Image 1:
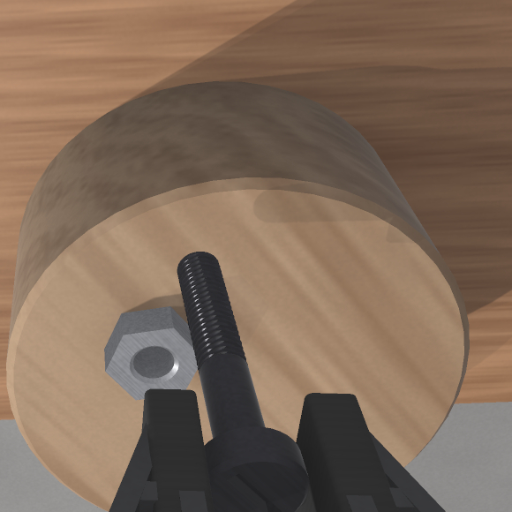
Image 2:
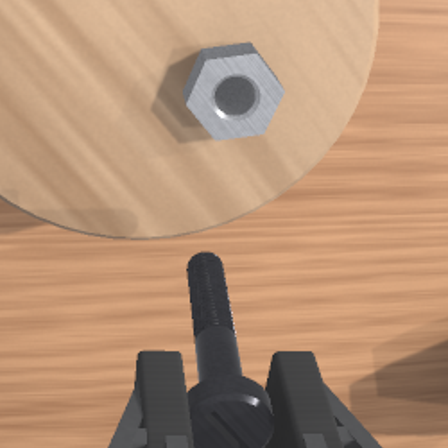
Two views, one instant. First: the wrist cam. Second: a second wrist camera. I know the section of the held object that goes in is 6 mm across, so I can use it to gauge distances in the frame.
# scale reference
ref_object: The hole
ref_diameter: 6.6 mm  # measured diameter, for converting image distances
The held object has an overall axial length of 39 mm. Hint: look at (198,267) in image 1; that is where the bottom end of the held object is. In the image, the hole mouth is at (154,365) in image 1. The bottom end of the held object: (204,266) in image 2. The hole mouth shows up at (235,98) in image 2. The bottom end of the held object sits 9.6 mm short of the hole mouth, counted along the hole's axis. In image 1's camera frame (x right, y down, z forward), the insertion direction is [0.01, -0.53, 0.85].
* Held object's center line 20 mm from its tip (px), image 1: (222,367)
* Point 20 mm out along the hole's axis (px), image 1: (164,456)
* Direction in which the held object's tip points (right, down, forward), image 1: [-0.02, -0.57, 0.82]
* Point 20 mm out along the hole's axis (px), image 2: (258,152)
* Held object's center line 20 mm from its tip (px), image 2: (215,340)
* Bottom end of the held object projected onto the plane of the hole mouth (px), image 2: (198,235)
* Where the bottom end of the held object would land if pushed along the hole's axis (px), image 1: (190,231)
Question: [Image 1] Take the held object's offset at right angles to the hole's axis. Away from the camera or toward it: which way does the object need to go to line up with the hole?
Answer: away
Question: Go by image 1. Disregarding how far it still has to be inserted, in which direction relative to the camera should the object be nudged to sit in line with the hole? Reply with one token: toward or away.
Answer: away
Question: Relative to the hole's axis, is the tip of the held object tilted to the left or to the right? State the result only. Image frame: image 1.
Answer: Left
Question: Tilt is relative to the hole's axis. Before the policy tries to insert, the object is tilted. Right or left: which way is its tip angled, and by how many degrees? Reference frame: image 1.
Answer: Left, 2 degrees
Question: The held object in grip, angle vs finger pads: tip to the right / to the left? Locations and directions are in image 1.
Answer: Left
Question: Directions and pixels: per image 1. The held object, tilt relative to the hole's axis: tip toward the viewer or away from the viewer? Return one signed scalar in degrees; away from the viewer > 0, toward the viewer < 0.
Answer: -3
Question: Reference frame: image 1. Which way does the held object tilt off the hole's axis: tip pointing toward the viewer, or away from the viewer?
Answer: Toward
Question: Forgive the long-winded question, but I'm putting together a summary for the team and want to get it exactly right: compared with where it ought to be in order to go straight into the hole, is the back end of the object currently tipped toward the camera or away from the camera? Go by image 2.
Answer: Toward
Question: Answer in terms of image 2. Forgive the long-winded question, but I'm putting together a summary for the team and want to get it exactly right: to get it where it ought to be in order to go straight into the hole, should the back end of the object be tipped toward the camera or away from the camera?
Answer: Away
